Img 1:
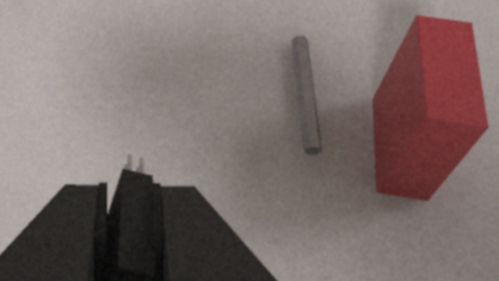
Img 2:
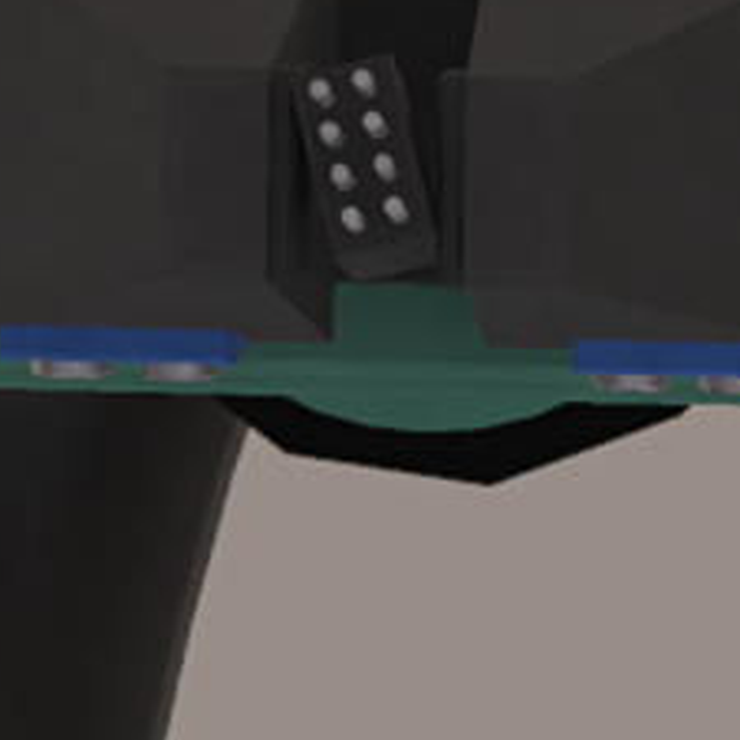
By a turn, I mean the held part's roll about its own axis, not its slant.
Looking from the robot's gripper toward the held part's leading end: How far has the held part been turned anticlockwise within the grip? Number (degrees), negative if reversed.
-15
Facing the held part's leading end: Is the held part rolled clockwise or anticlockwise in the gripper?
Anticlockwise
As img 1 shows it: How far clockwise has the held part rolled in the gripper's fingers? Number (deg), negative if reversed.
15
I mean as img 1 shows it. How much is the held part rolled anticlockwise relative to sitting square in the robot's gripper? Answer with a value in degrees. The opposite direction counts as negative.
-15
